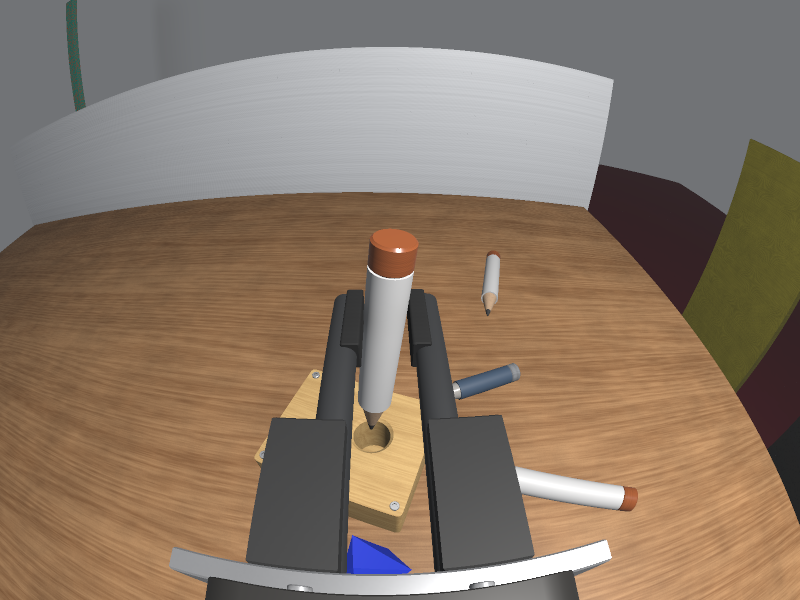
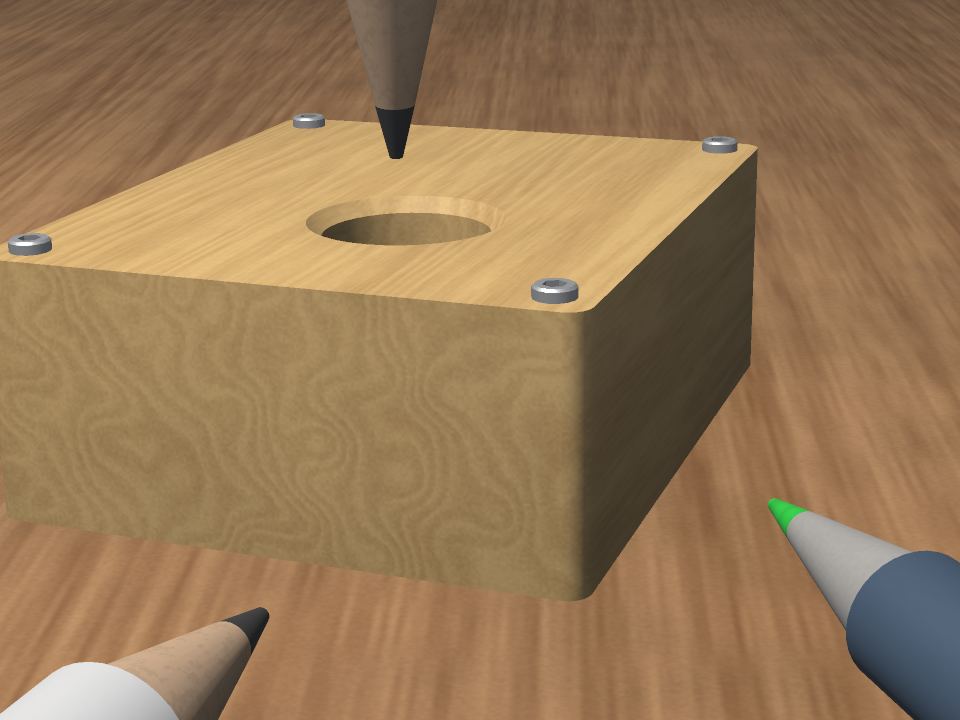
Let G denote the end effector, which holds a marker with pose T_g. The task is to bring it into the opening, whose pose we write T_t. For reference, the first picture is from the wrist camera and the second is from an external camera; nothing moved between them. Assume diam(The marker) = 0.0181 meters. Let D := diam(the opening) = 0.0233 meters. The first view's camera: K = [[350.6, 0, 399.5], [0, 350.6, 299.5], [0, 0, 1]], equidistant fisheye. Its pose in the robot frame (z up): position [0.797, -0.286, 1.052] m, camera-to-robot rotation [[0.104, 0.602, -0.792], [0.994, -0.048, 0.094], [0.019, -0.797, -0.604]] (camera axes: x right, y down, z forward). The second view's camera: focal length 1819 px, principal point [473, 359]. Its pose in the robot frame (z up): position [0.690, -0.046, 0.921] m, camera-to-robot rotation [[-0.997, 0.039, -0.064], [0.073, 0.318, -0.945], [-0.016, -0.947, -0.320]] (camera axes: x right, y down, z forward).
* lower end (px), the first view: [371, 428]
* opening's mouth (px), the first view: [371, 434]
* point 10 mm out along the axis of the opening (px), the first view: [370, 425]
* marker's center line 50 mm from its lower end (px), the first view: [377, 375]
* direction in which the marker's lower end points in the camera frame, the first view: [-0.12, 0.80, 0.59]
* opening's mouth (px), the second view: [406, 219]
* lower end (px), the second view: [396, 157]
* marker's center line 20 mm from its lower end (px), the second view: [392, 10]
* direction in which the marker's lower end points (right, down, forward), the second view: [0.01, 0.91, 0.42]
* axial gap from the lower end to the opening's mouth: 8.7 mm
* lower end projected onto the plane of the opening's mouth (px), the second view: [398, 219]
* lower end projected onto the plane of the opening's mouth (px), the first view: [371, 435]
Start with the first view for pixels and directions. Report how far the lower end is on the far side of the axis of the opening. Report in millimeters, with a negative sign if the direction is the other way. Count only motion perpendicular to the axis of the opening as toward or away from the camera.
-1.1
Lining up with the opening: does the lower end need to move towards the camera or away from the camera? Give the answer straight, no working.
away
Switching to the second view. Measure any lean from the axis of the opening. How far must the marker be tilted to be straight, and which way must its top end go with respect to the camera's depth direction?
6 degrees, top end away from the camera
